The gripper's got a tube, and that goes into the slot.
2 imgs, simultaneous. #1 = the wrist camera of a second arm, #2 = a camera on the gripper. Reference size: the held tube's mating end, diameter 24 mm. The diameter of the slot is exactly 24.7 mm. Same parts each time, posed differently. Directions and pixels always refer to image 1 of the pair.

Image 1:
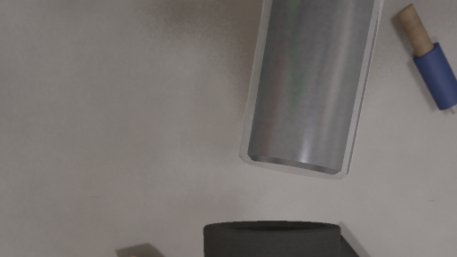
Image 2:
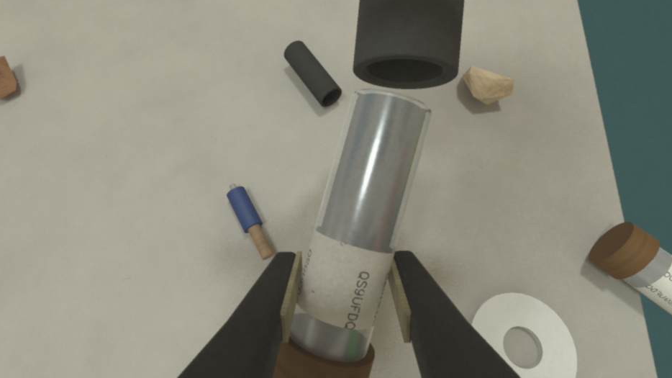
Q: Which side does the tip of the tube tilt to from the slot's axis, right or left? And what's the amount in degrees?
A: 10° left
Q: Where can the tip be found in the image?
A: (292, 170)
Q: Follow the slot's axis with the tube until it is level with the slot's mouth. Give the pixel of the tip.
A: (292, 230)

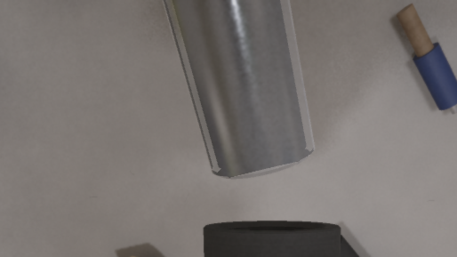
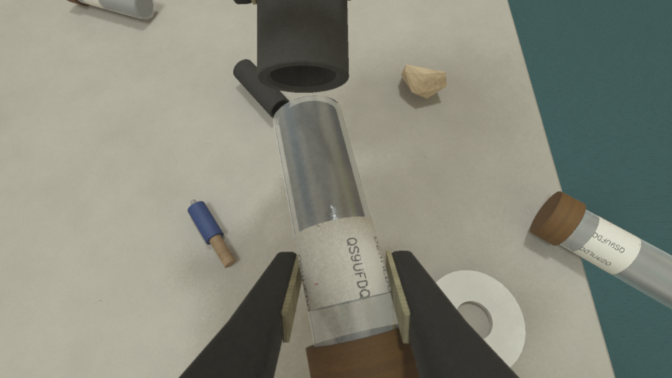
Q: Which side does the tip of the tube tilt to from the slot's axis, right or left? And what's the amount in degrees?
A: 12° right
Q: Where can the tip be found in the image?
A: (263, 162)
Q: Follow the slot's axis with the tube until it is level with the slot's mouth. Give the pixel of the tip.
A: (263, 227)

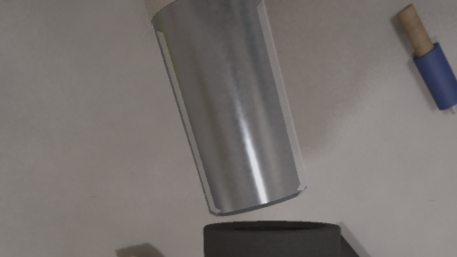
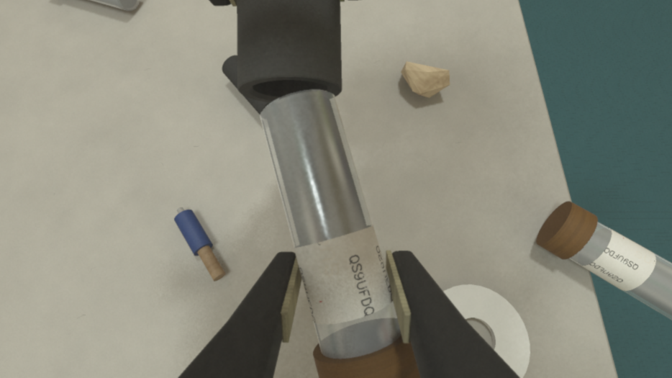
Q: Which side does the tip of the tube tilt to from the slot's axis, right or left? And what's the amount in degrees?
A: 15° right
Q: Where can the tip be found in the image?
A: (259, 202)
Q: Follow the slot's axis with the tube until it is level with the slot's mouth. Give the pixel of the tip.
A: (259, 227)

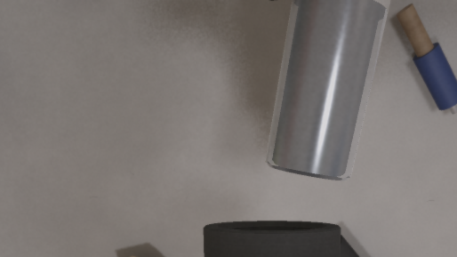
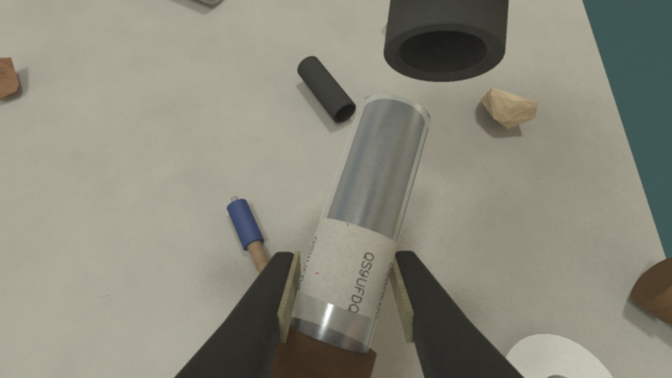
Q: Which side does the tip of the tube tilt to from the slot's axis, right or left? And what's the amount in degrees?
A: 10° left
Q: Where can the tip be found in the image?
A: (307, 172)
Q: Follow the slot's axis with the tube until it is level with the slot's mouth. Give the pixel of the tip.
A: (306, 221)

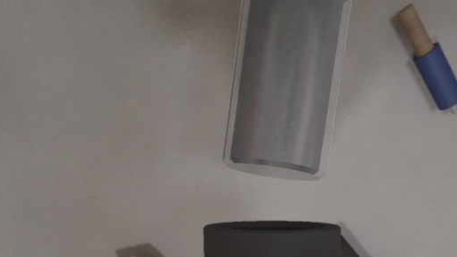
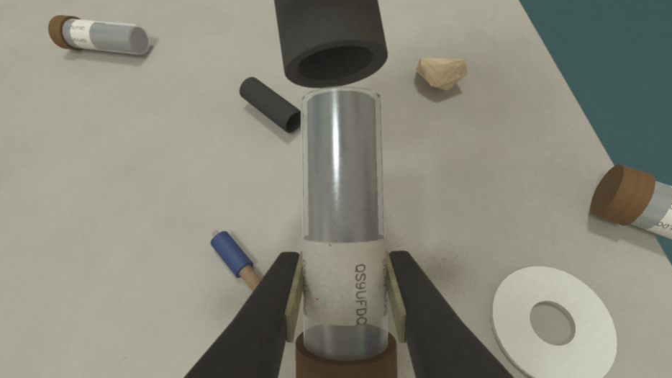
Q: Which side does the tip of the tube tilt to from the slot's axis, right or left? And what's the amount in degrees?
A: 8° left
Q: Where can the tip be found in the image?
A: (273, 172)
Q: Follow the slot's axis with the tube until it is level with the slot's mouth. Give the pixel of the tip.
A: (273, 227)
